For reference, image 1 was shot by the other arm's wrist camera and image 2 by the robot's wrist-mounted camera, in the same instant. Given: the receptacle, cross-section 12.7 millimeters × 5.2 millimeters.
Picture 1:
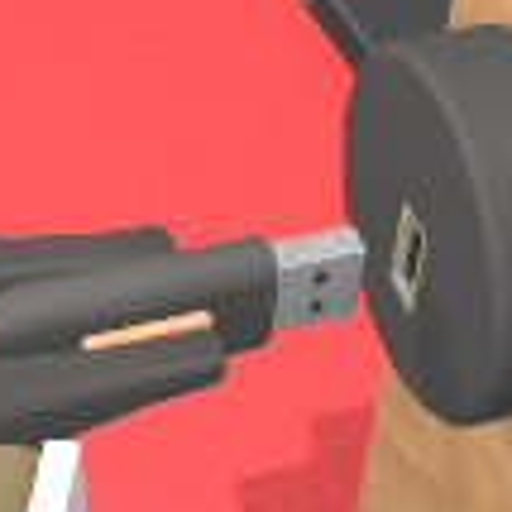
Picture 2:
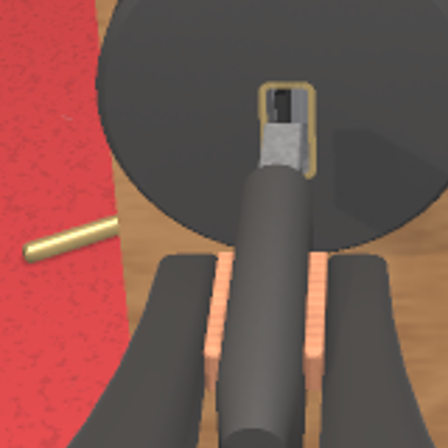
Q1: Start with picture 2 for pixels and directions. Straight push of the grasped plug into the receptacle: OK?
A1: Yes. It's lined up and straight, so guide it straight in.
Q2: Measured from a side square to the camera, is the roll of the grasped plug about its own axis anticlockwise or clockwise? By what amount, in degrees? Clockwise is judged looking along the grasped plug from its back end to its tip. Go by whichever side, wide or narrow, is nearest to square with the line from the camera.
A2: 6 degrees anticlockwise
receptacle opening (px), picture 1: (407, 258)
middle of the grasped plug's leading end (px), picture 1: (355, 270)
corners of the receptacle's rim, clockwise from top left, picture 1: (406, 208), (422, 237), (409, 307), (393, 278)
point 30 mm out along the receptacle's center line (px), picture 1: (181, 309)
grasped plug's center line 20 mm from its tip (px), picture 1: (203, 303)
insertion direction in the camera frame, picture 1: [0.94, -0.22, 0.26]
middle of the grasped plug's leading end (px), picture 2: (284, 163)
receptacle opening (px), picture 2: (287, 131)
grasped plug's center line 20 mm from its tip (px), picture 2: (274, 269)
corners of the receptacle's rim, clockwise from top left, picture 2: (265, 88), (307, 88), (309, 173), (269, 173)
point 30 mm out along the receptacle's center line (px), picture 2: (273, 286)
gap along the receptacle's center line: 7.1 mm
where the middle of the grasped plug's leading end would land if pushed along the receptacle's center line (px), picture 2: (287, 131)
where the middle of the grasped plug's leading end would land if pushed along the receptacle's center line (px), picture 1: (407, 258)
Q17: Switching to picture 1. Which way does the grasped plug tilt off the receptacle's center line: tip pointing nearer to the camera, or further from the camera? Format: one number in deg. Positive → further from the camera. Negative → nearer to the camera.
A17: 0
